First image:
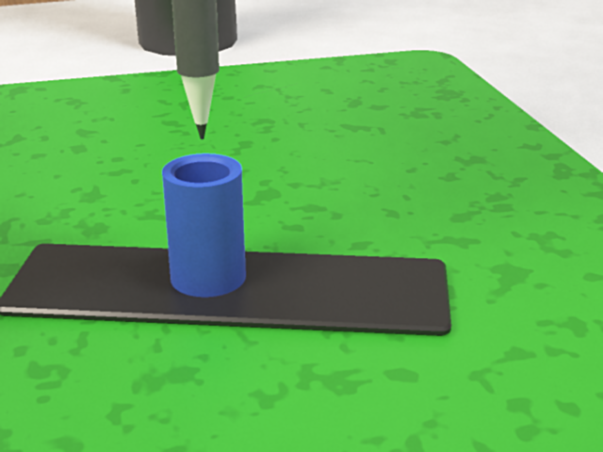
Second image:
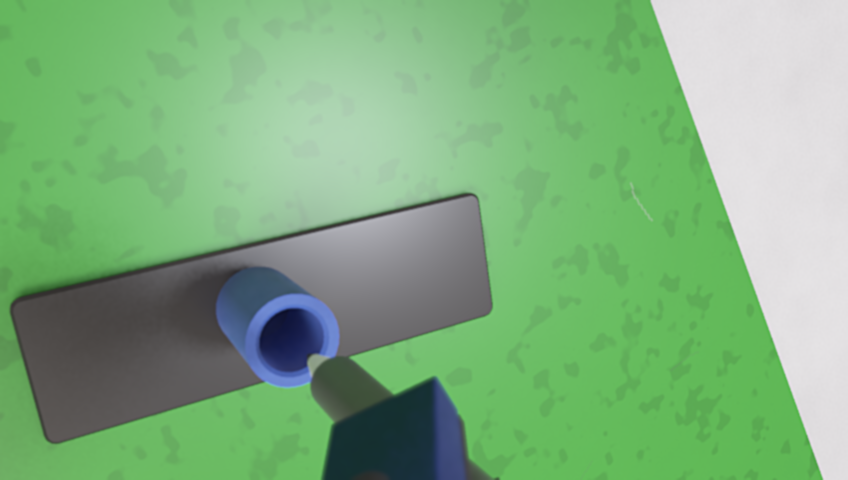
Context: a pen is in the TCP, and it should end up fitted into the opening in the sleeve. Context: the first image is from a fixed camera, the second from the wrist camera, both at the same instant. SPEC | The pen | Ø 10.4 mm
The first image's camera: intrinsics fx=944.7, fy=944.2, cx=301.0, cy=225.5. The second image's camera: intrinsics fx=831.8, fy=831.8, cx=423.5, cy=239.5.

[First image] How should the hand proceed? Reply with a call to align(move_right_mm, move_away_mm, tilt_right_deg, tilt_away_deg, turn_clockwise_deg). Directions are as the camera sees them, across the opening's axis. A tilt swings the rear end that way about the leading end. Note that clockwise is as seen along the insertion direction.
align(-0.5, 1.0, 0, 0, 0)
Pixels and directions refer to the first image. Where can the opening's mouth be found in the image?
(202, 169)
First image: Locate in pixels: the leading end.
(202, 138)
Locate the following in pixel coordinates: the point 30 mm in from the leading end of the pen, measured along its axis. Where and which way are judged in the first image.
(195, 22)
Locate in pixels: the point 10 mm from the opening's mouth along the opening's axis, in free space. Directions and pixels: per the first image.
(199, 133)
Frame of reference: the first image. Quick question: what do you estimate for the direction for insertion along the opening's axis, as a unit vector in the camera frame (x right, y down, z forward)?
[0.00, 0.88, 0.47]
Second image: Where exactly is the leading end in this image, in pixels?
(309, 355)
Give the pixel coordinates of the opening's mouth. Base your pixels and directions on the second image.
(293, 341)
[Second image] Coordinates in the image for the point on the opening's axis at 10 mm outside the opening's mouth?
(306, 354)
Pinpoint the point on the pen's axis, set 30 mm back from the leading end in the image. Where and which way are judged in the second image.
(359, 404)
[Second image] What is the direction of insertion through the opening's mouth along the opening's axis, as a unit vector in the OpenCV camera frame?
[-0.41, -0.16, 0.90]
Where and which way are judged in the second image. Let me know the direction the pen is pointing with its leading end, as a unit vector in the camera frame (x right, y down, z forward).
[-0.41, -0.16, 0.90]
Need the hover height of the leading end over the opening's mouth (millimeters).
9 mm
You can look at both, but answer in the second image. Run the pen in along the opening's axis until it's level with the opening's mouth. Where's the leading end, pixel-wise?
(297, 344)
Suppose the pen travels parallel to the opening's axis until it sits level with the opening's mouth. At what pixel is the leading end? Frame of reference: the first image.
(204, 171)
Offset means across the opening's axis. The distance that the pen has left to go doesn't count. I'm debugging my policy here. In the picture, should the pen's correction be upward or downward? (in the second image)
Upward
